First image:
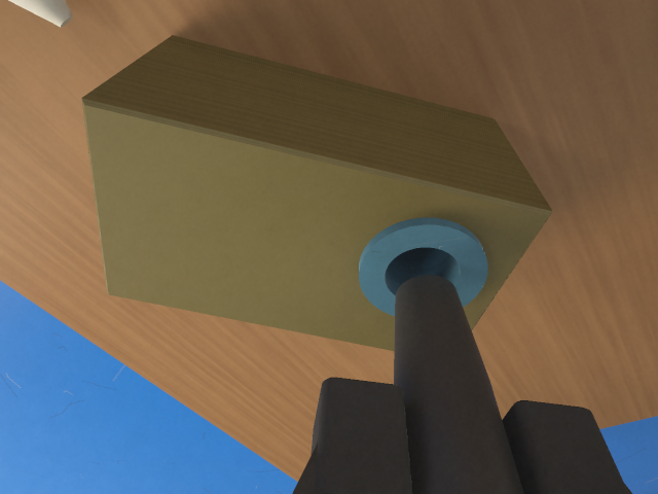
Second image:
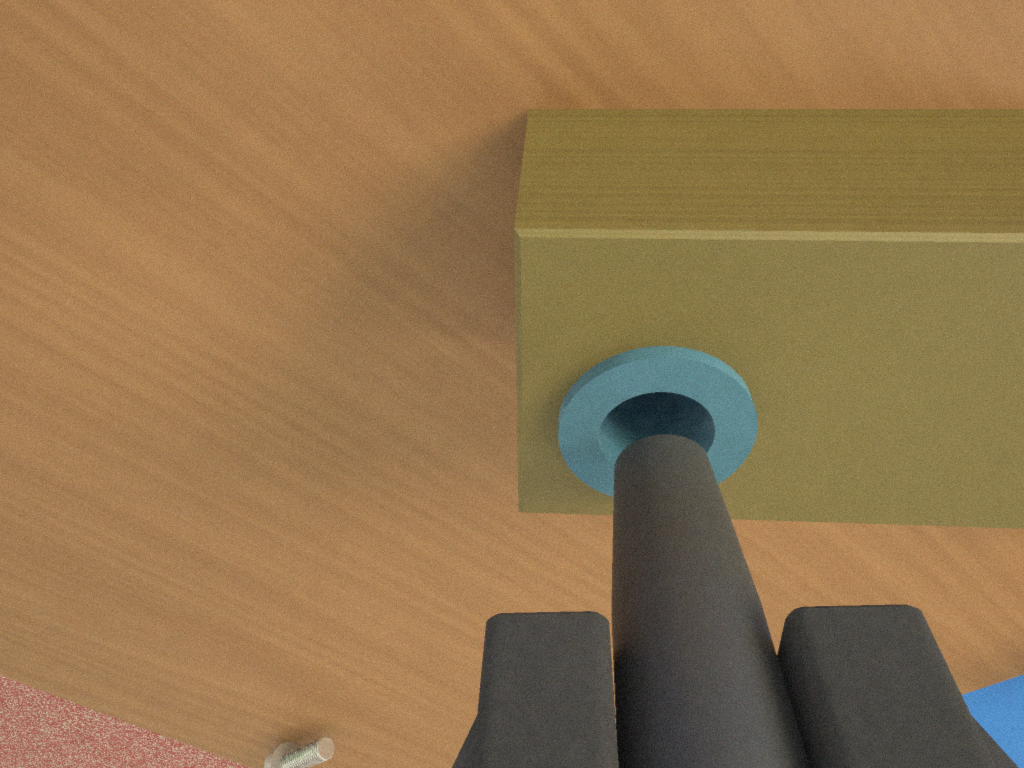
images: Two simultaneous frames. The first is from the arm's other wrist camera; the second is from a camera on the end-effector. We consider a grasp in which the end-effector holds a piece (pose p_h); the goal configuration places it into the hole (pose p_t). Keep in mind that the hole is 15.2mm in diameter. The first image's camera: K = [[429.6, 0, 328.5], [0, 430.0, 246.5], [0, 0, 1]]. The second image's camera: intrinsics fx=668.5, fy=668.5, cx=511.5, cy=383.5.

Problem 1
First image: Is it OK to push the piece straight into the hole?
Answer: Yes. It's lined up and straight, so push it straight in.
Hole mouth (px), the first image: (422, 276)
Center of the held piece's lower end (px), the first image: (425, 297)
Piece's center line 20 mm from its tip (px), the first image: (441, 388)
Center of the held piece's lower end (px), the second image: (661, 468)
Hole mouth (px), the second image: (656, 436)
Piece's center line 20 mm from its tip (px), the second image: (684, 610)
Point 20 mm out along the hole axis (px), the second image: (676, 562)
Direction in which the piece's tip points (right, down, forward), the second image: [0.06, -0.62, 0.78]
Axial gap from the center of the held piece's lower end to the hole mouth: 6 mm
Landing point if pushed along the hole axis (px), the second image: (656, 436)
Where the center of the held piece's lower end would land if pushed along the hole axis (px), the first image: (422, 276)
